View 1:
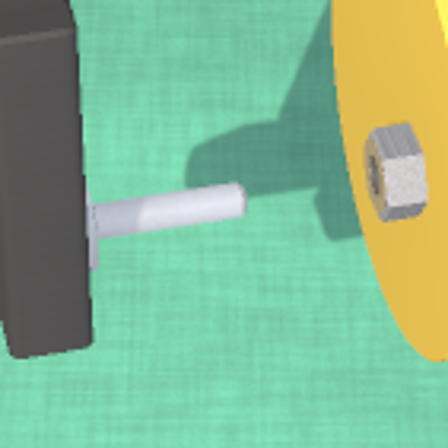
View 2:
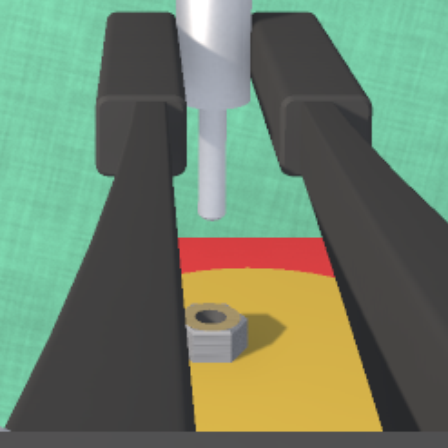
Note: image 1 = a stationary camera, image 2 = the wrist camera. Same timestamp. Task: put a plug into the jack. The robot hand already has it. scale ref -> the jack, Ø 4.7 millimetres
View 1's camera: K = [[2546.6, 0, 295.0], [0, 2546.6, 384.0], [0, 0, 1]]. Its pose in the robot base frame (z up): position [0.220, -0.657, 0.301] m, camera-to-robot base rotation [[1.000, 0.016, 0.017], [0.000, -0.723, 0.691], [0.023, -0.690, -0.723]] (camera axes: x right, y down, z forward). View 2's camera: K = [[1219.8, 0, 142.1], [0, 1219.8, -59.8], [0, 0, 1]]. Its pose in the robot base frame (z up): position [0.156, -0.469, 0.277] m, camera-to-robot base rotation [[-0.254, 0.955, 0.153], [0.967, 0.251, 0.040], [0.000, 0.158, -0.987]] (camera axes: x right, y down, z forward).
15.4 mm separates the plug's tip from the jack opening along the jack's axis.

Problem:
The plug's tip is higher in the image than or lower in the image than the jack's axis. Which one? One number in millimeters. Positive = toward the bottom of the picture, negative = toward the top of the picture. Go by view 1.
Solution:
+0.2

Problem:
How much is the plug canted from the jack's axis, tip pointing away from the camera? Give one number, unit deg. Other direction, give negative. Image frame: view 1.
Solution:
+0.3

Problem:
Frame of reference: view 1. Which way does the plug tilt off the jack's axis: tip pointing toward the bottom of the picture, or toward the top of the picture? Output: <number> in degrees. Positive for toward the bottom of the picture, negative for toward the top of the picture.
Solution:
+0.3

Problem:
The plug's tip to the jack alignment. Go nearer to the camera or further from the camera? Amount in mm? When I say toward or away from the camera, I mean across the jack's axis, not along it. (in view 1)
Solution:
0.2 mm nearer

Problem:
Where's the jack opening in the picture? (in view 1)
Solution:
(375, 176)

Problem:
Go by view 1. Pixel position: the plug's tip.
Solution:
(244, 198)

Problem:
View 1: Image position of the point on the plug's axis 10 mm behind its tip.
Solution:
(158, 212)

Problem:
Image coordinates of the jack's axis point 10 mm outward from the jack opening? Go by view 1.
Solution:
(290, 189)

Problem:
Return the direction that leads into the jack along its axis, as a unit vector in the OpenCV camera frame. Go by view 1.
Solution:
[0.97, -0.17, 0.19]

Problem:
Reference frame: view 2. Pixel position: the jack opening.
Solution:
(210, 316)

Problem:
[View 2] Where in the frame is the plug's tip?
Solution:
(211, 217)

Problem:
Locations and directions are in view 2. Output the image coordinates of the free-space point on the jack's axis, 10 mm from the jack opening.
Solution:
(211, 253)

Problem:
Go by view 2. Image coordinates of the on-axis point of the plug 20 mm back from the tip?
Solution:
(213, 85)

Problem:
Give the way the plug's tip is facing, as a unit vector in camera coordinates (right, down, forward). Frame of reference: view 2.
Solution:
[0.00, 0.99, 0.17]

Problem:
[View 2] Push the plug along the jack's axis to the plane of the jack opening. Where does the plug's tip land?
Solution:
(210, 315)

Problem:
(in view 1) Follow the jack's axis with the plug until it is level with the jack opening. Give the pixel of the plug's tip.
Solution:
(374, 178)

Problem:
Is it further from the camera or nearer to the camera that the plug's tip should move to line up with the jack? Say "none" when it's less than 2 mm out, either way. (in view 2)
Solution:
none
